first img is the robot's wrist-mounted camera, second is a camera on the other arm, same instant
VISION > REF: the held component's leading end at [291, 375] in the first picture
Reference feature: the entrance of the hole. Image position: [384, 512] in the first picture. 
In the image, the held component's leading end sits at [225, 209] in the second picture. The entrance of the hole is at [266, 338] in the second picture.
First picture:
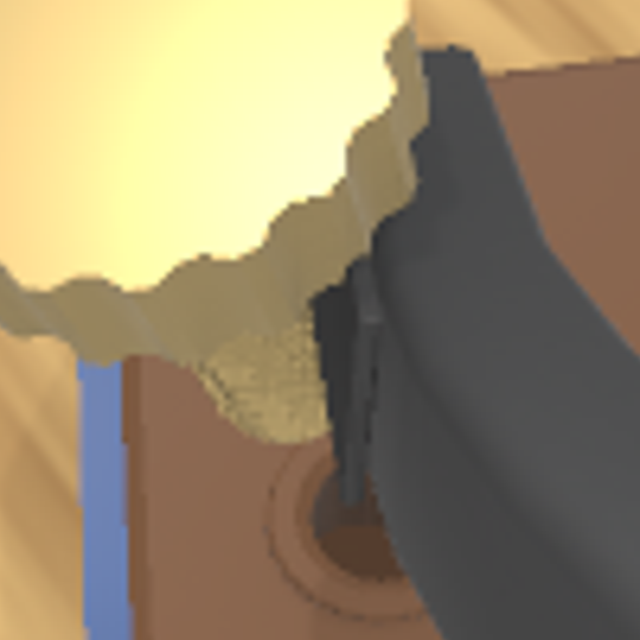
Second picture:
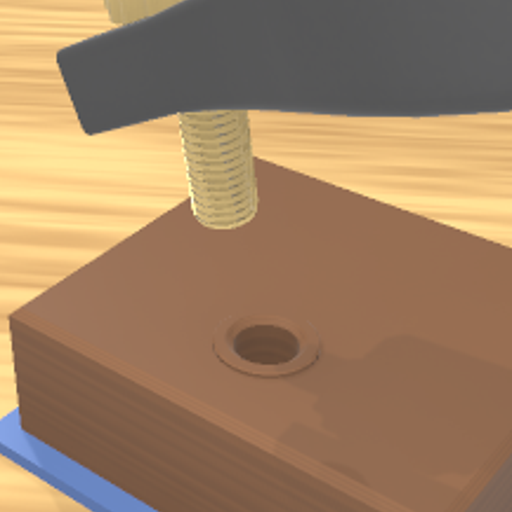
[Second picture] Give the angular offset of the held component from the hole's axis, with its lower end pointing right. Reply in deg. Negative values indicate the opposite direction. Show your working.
Lower end at [225, 209]
10 mm back along its center line: [218, 157]
If it were straight, that would be at [227, 151]
The difference has a component of 7.7 px left
At about 6.91 px/mm, that's 7.7 / 6.91 = 1.1 mm
Its back end leans asin(1.1 / 10) = 6° that way, so its lower end points right
Answer: 6
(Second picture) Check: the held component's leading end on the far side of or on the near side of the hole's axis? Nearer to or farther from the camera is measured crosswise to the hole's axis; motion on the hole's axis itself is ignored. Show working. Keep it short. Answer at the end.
The second picture: lower end at [225, 209], hole at [266, 338]
The first picture: lower end at [291, 375], hole at [384, 512]
Let g be the gap along the axis, d the offset away from the second picture's camera, and s the offset to the right in the second picture
s ≈ -7.0 mm
In the second picture it looks 19.1 mm out along the axis: 0.79 g + 0.62 d + 0.01 s = 19.1
In the first picture it looks 6.9 mm out along the axis: 0.26 g + 0.83 d - 0.5 s = 6.9
Solving: g = 27.9 mm, d = -4.6 mm
Answer: near side
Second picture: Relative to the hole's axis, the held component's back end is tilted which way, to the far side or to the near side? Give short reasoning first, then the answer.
Lower end at [225, 209]
10 mm back along its center line: [218, 157]
If it were straight, that would be at [227, 151]
The difference has a component of 5.1 px to the near side
At about 3.3 px/mm, that's 5.1 / 3.3 = 1.5 mm
Its back end leans asin(1.5 / 10) = 9° that way, so its lower end points to the far side
Answer: near side
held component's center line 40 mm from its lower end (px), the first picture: [149, 98]
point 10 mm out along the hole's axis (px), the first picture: [396, 479]
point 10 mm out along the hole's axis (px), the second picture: [268, 290]
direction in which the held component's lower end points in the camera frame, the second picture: [0.15, 0.75, 0.65]
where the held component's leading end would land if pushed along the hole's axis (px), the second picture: [223, 355]
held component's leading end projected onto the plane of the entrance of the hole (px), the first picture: [276, 487]
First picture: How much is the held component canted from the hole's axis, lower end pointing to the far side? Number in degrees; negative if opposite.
3
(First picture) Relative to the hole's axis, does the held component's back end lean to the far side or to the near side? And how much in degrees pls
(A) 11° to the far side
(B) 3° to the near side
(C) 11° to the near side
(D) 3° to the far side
B
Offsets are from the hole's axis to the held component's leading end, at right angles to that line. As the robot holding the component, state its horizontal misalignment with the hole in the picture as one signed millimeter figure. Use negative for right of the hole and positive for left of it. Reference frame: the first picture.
+8.6 mm
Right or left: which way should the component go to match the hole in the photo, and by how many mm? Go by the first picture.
Right, 8.6 mm
